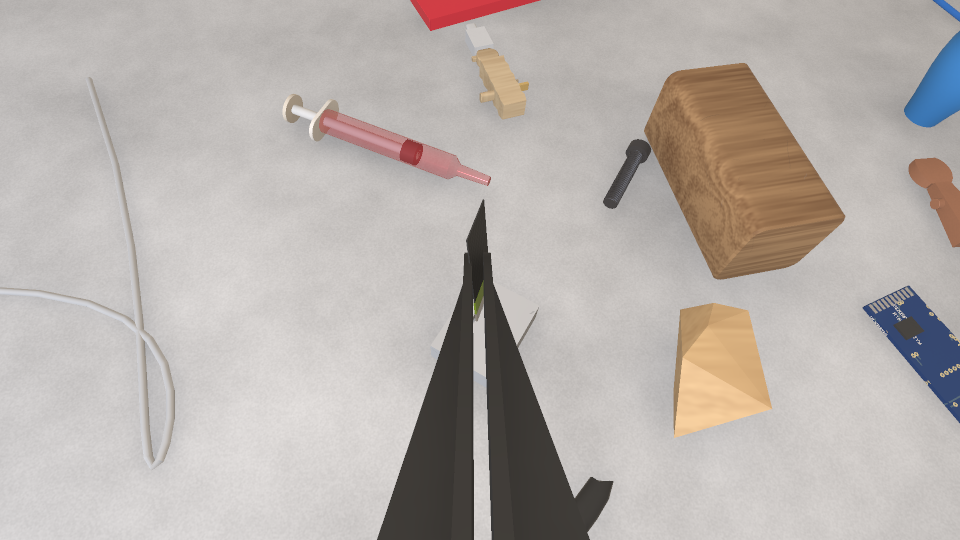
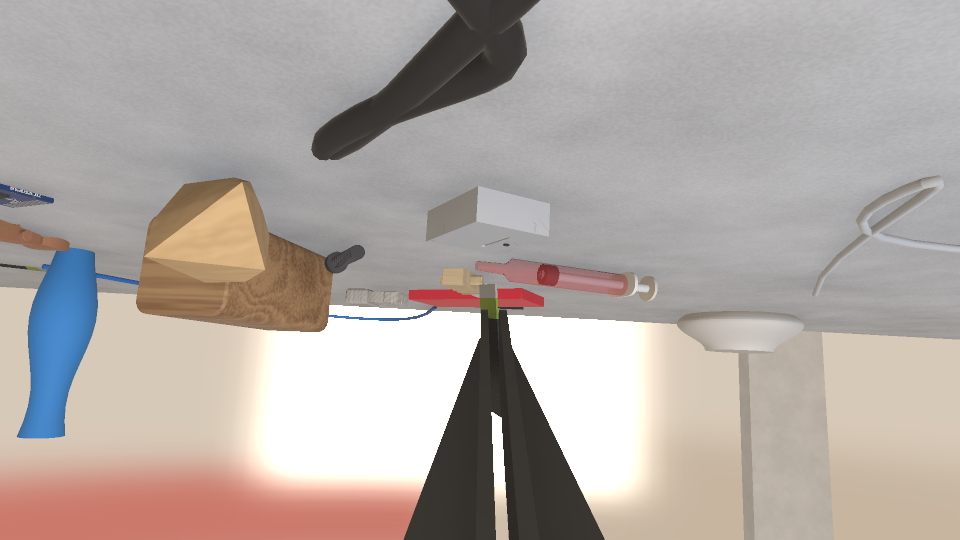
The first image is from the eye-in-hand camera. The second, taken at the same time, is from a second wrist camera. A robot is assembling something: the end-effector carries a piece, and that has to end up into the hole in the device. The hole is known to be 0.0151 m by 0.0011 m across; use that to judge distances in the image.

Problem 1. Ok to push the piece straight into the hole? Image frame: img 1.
Not yet. Swing the piece's back end 7° right and 8° towards the camera, pivoting on its tip. Roll it 13° clockwise, as seen from its back end. Shift the piece 2.1 mm left and 0.8 mm away from the camera. Then slide it straight in.
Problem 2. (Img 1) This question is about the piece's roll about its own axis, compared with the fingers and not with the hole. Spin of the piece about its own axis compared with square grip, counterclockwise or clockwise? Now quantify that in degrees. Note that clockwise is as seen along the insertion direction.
18° clockwise
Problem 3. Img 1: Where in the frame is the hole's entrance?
[475, 316]
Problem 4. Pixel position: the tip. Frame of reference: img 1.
[483, 301]
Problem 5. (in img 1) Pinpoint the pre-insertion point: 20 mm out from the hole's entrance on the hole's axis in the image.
[477, 288]
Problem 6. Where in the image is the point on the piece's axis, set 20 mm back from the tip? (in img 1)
[479, 262]
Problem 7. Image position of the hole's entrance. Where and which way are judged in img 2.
[496, 242]
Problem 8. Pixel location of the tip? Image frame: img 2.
[487, 284]
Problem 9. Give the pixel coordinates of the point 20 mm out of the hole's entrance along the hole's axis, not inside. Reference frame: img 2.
[493, 308]
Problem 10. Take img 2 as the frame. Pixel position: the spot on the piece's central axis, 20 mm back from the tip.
[491, 352]
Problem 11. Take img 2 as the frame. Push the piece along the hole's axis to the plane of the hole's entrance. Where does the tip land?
[489, 241]
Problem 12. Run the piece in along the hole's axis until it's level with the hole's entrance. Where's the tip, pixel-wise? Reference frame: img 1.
[481, 319]
